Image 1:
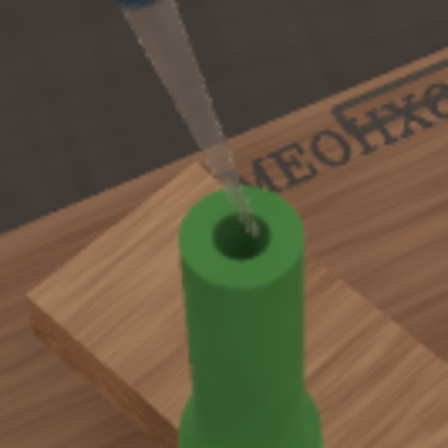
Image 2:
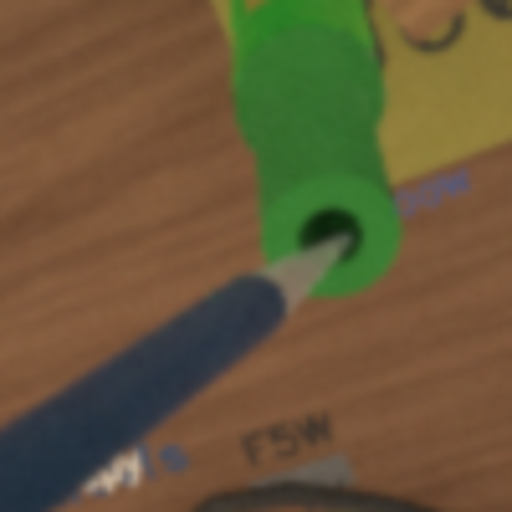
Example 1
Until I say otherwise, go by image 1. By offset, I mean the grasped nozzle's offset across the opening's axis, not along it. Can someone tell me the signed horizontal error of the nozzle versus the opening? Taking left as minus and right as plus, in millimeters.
+1.3 mm

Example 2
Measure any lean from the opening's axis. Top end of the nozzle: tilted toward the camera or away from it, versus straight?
Away

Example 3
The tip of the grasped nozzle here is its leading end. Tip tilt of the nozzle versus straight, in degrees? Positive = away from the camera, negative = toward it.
-13°

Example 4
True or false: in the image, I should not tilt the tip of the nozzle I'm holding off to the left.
False

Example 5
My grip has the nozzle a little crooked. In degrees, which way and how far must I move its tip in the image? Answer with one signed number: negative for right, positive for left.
17°

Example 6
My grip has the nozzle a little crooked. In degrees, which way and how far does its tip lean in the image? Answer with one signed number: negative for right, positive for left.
-17°
